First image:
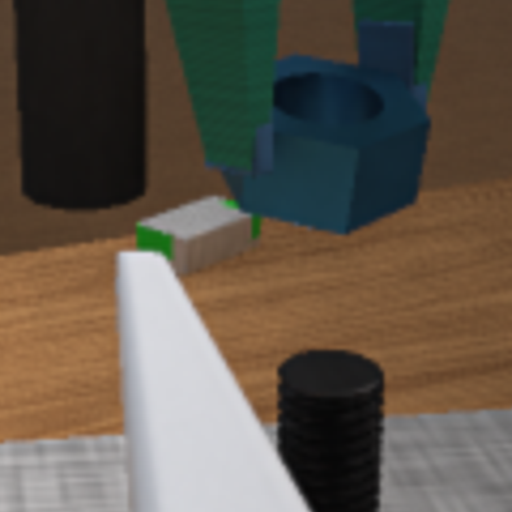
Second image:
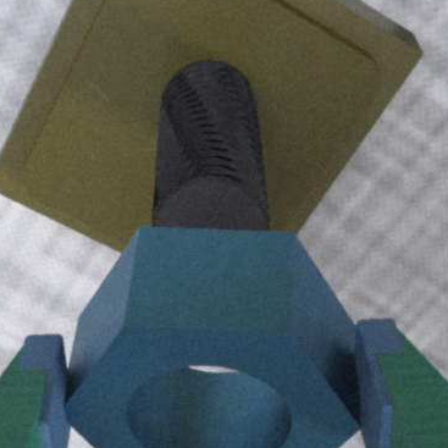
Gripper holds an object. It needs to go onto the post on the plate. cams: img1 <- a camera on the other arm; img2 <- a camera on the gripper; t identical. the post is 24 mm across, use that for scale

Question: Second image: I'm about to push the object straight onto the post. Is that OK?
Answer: No. Tilt the object's tail end 4° to the right and 12° nearer to the camera, pivoting on its leading end. Move the object 0.9 mm to the left and 7.1 mm further from the camera. Then slide it straight on.
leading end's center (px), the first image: (313, 182)
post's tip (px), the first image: (331, 369)
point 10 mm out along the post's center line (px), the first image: (332, 328)
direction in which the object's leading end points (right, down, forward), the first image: [-0.03, 0.86, 0.52]
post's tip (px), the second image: (210, 233)
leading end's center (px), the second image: (217, 321)
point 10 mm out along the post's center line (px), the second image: (210, 259)
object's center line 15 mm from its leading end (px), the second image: (210, 393)
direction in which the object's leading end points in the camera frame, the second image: [0.07, -0.78, 0.62]
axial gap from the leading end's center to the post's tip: 42.0 mm
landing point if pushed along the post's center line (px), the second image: (214, 199)
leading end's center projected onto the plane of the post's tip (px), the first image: (309, 358)
